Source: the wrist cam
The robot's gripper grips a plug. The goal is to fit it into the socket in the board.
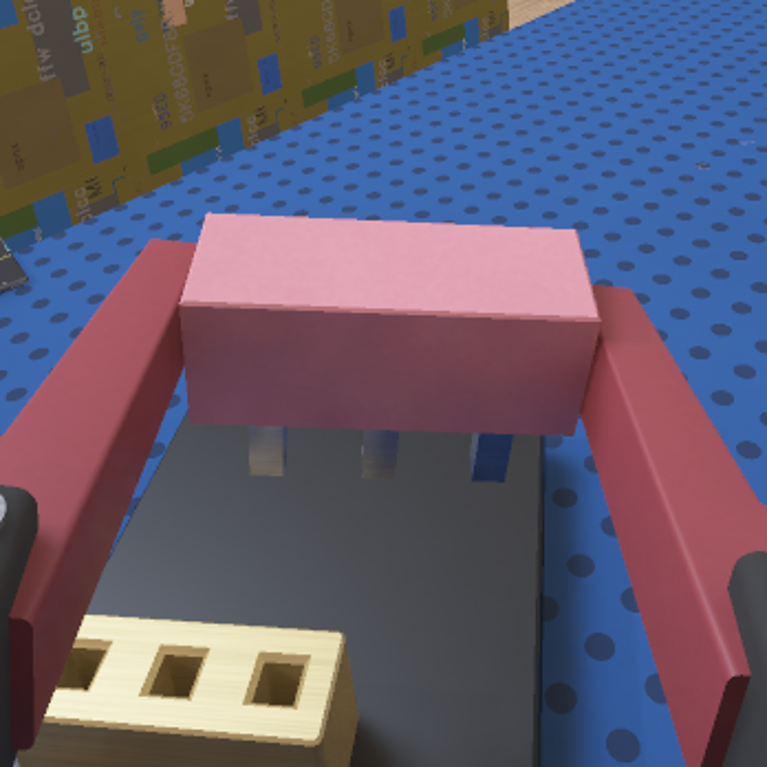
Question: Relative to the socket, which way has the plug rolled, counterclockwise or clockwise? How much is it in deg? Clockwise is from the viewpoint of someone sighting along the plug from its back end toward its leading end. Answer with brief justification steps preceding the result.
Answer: Across its leading end, its midline runs from (252, 460) to (503, 468)
Matched to the socket, that would run from (256, 444) to (503, 485)
So it's rolled about 9° counterclockwise
=> 9° counterclockwise
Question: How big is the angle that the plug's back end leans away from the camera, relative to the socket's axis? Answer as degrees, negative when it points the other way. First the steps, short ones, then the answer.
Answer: Leading end at (378, 464)
20 mm back along its center line: (388, 332)
If it were straight, that would be at (358, 313)
The difference has a component of 22.1 px toward the camera
At about 6.09 px/mm, that's 22.1 / 6.09 = 3.6 mm
Its back end leans asin(3.6 / 20) = 10° that way, so its leading end points away from the camera
=> -10
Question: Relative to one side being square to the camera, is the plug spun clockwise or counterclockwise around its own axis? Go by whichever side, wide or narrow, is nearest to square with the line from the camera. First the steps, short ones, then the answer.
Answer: Across its leading end, its midline runs from (252, 460) to (503, 468)
Square to the camera, that would run from (253, 456) to (503, 472)
So it's rolled about 2° counterclockwise
=> counterclockwise
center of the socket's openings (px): (175, 671)
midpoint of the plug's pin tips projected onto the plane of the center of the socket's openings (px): (396, 602)
